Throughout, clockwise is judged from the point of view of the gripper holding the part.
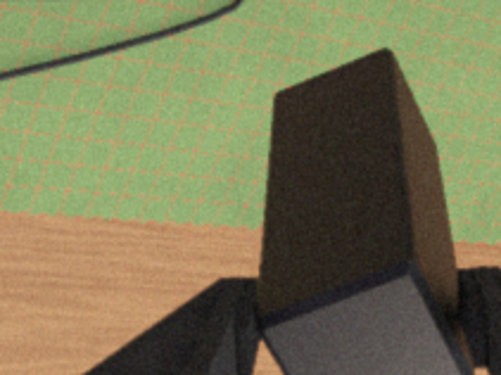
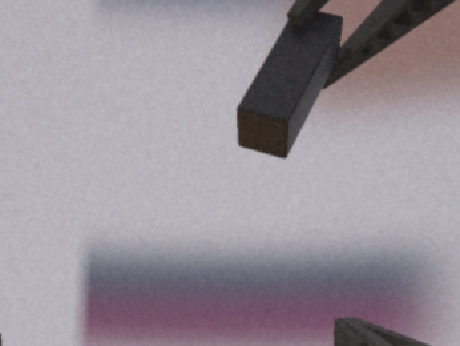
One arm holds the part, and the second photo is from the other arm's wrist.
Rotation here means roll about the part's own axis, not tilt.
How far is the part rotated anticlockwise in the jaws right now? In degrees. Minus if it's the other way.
+22
